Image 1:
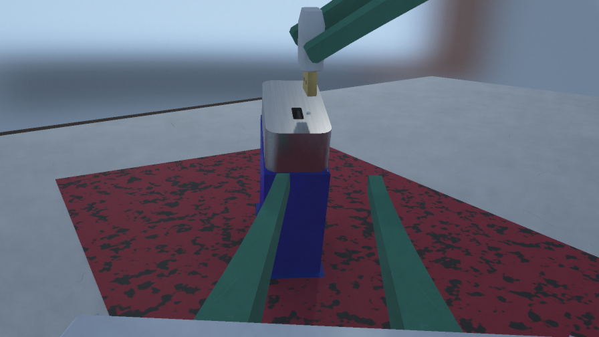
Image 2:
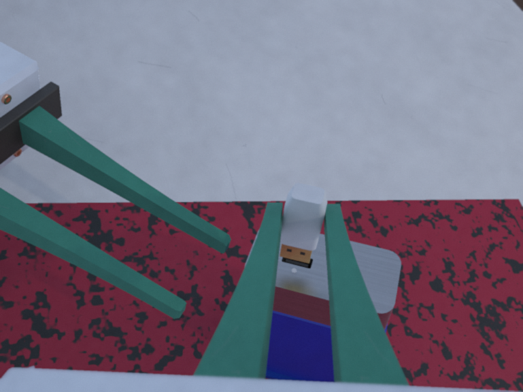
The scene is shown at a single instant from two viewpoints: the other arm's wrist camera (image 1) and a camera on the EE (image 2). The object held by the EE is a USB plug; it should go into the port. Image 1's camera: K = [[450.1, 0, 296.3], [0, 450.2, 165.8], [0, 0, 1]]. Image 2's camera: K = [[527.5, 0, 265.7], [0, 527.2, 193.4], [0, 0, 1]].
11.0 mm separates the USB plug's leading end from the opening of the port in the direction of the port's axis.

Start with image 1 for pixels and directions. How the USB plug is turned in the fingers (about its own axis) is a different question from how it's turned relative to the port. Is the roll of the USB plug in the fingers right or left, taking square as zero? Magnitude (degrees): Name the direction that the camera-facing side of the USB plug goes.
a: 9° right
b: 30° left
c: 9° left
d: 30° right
c
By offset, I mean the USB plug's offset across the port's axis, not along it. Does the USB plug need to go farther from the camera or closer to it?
Closer to the camera, by 0.7 mm.
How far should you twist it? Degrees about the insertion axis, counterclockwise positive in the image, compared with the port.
-4
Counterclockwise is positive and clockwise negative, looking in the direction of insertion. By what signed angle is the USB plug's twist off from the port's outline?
+4°
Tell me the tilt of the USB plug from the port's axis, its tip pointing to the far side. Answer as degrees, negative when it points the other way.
-4
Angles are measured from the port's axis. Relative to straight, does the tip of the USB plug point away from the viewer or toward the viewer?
toward
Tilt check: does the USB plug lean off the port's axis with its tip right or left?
right
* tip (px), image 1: (309, 92)
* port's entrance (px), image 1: (297, 113)
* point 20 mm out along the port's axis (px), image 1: (299, 74)
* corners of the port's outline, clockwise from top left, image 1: (291, 107), (301, 107), (304, 119), (293, 119)
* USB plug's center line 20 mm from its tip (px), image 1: (310, 50)
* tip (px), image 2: (295, 255)
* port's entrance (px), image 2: (297, 260)
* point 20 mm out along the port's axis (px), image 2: (299, 232)
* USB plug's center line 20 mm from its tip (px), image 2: (301, 224)
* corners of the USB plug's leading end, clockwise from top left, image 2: (281, 247), (311, 254), (309, 263), (279, 256)
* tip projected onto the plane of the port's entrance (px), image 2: (294, 270)
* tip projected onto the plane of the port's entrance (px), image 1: (308, 113)
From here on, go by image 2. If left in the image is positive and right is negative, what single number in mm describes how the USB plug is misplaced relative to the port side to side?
+1.0 mm
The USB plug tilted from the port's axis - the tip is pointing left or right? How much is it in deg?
left, 4°
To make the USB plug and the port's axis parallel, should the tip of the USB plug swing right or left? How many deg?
right, 4°
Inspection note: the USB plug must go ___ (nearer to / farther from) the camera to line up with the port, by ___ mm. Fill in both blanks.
Farther from, 5.1 mm
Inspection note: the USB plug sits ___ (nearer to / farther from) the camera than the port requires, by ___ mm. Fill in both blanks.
Nearer to, 5.1 mm
